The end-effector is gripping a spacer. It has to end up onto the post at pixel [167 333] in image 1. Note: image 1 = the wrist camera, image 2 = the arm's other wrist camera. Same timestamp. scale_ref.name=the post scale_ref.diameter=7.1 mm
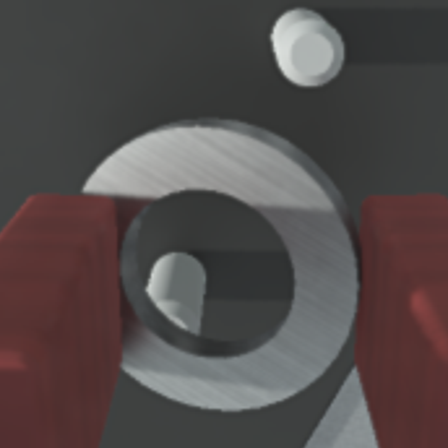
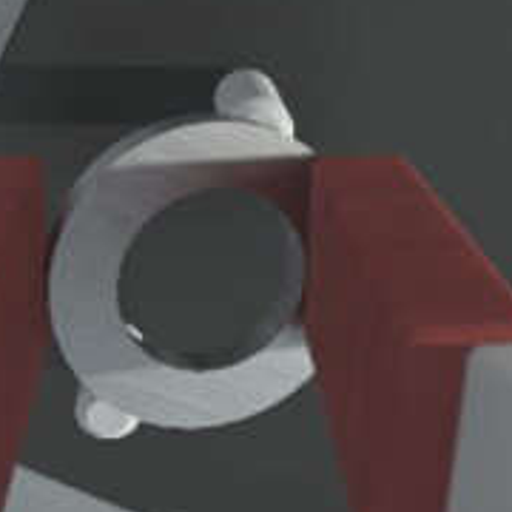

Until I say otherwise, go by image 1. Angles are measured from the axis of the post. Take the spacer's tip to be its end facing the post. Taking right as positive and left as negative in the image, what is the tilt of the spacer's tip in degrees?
15°

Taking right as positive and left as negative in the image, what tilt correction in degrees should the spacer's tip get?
-15°

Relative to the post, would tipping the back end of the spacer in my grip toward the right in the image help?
Yes

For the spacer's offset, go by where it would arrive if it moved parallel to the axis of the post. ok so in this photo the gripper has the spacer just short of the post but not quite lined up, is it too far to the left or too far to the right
too far to the right

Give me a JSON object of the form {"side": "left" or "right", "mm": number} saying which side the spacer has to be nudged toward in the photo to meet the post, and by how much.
{"side": "left", "mm": 4.2}

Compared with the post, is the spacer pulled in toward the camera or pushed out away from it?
Pulled in

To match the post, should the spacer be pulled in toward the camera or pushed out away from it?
Pushed out

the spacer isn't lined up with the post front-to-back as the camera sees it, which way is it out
forward, toward the camera

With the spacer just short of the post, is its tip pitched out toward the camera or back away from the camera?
Out toward the camera

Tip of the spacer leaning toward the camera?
Yes
